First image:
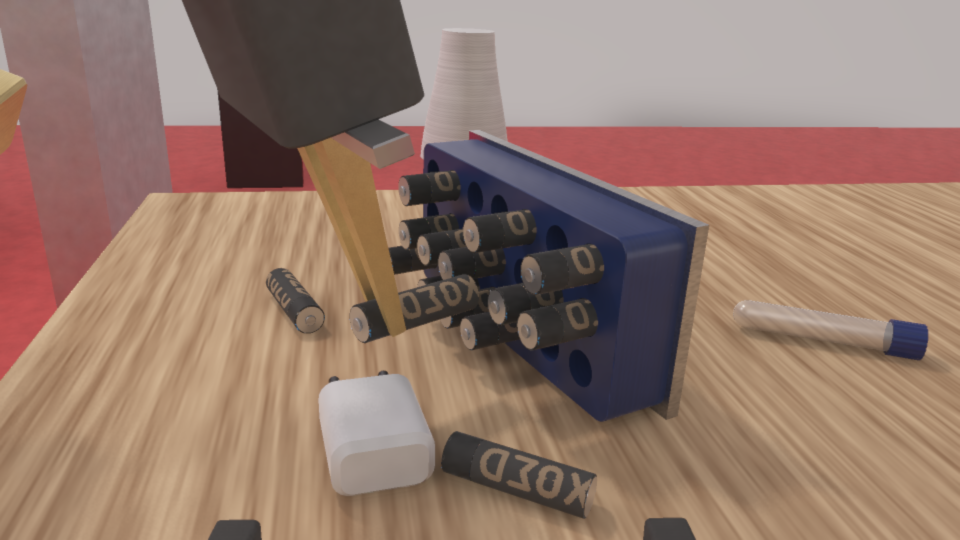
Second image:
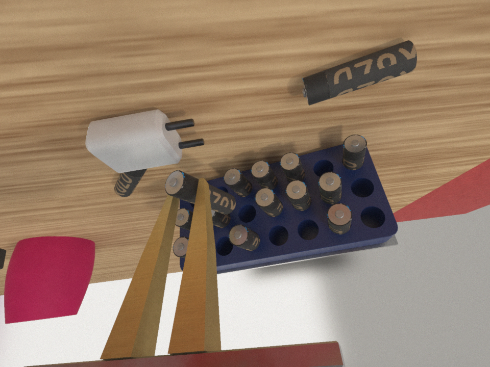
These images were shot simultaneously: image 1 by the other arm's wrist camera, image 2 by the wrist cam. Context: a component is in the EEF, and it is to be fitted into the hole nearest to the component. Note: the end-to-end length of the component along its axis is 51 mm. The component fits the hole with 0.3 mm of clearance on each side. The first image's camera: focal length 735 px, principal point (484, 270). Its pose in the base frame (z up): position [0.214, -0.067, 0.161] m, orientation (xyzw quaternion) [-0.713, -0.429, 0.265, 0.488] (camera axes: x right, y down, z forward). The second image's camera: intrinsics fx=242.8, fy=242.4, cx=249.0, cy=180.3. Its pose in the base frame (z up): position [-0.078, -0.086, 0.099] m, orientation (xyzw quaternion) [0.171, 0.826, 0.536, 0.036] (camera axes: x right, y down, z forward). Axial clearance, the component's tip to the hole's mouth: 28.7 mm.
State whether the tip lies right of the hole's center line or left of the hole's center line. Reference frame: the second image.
Left
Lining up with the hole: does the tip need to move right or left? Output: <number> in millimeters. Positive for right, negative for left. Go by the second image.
4.5
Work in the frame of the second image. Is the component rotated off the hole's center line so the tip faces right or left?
Right
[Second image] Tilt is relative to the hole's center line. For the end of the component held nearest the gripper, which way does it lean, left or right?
left
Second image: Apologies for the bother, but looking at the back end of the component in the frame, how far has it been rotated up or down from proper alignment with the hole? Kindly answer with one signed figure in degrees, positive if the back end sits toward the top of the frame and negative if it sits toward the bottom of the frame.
-2°
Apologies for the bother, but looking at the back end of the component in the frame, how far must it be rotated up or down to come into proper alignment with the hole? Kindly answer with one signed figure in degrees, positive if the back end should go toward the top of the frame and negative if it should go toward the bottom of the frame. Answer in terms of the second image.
+2°
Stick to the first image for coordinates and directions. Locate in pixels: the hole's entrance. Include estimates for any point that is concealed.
(523, 275)
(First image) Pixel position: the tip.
(468, 291)
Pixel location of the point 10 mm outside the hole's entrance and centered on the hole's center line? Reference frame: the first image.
(502, 279)
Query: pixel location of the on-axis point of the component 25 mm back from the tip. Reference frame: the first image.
(416, 307)
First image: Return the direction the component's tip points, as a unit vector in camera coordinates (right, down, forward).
[0.76, -0.21, 0.61]
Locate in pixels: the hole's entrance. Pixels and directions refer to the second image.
(247, 213)
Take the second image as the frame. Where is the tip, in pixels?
(227, 204)
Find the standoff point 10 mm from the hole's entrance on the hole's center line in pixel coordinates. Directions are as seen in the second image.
(242, 210)
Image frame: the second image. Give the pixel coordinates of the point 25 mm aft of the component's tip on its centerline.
(204, 194)
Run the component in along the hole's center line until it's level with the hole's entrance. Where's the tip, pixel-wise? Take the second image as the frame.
(241, 214)
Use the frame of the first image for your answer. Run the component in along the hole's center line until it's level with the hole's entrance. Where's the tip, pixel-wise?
(529, 279)
